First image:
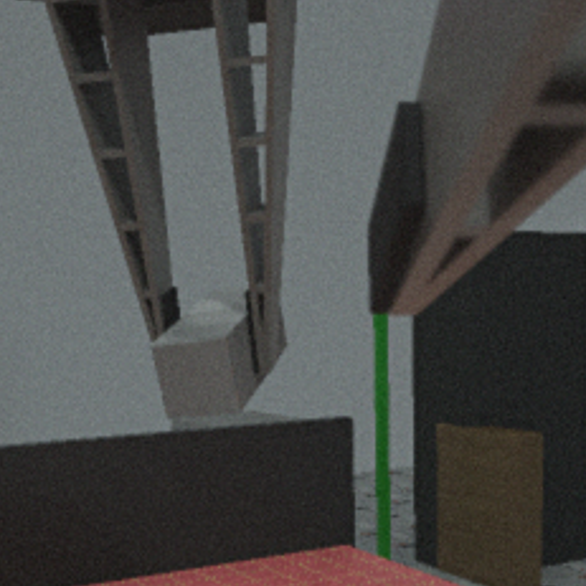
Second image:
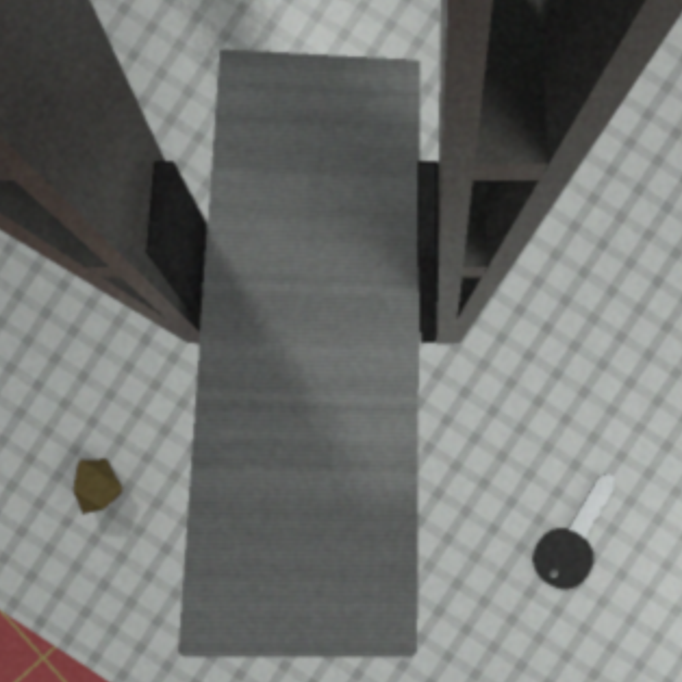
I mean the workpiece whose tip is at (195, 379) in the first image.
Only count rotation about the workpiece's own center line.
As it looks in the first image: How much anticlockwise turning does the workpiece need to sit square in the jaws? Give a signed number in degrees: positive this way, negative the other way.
-5
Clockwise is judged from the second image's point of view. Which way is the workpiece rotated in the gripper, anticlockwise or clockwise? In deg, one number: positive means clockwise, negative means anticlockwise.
+5
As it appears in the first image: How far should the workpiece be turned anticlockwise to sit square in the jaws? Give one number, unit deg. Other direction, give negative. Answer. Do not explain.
-5
